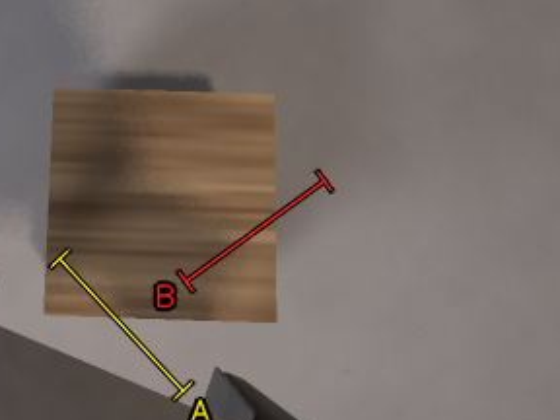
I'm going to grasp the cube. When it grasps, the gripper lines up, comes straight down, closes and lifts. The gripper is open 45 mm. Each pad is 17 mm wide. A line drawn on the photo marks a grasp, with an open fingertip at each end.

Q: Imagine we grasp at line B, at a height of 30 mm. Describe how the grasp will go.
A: A finger hits the cube on the way in.
